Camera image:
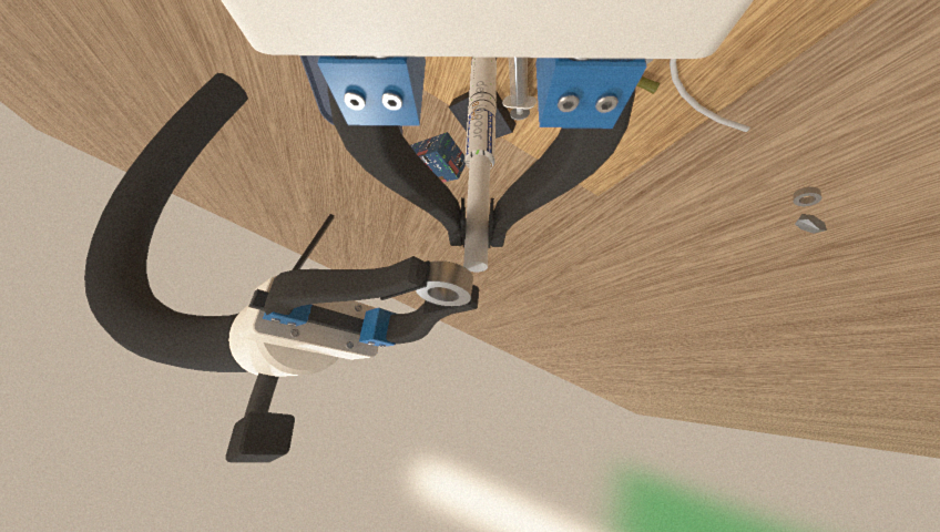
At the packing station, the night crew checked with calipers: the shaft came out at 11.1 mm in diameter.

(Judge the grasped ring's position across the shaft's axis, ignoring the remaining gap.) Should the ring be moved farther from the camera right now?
Yes
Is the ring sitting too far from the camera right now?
No
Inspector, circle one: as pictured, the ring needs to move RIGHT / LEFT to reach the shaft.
Right
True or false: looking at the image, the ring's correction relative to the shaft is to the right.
True
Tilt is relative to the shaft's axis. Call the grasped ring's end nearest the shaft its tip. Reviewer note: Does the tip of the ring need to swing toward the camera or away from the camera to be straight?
The tip needs to swing 4° toward the camera.
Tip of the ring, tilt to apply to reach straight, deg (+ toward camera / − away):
4°
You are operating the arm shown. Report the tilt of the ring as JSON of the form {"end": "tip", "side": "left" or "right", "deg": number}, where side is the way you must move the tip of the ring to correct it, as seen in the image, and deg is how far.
{"end": "tip", "side": "left", "deg": 5}
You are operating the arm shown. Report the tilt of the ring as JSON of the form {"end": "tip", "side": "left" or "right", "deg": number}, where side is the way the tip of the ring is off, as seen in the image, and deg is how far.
{"end": "tip", "side": "right", "deg": 5}
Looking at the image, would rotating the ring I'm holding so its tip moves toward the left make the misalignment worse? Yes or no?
No
